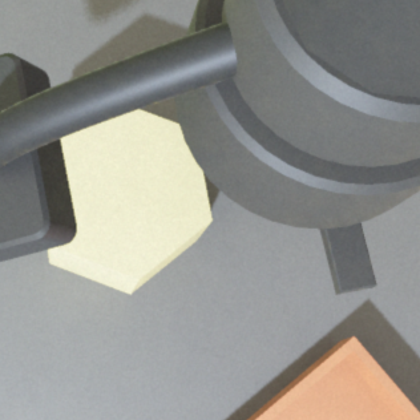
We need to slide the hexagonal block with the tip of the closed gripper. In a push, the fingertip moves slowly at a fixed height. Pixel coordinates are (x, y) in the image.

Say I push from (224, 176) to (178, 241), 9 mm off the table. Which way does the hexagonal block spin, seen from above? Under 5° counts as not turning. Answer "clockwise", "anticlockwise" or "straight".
clockwise
